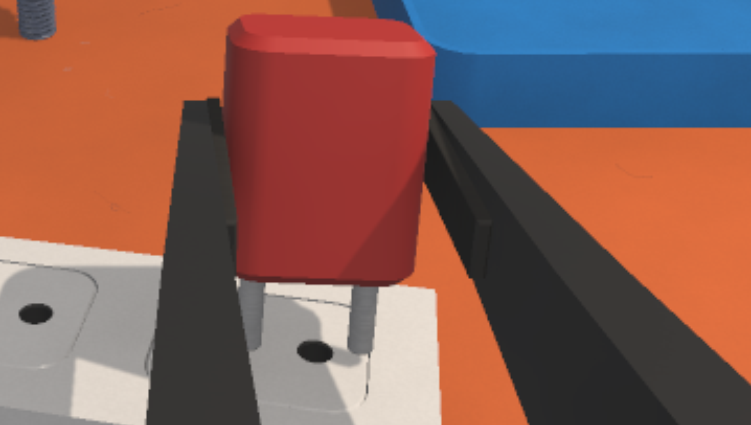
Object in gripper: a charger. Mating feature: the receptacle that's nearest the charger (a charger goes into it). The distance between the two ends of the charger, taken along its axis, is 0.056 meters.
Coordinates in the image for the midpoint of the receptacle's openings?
[260, 344]
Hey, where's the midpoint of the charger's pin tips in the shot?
[303, 348]
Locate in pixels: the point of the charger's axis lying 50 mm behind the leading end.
[326, 62]
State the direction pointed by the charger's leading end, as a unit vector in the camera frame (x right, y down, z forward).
[-0.04, 0.98, 0.21]
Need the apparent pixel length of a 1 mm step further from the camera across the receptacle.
3.6
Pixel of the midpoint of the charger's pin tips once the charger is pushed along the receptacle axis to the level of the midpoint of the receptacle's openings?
[303, 360]
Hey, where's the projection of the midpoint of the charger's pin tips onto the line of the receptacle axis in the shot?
[260, 332]
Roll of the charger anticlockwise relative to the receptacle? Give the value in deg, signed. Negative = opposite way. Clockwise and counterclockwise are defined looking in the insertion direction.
12
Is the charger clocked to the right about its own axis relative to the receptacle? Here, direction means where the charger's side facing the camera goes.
Yes
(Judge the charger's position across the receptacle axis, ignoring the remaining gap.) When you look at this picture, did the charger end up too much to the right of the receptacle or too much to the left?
right
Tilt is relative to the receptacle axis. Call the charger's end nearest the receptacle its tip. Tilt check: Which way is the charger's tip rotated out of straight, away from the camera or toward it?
The tip is rotated 10° toward the camera.
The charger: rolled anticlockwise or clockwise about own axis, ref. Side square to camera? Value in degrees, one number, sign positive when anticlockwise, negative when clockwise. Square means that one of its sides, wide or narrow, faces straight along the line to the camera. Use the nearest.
10
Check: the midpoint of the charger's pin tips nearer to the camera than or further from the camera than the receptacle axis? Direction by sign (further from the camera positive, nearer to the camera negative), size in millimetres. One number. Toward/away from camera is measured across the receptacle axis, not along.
-3.3
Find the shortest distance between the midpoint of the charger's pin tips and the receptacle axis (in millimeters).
8.2 mm
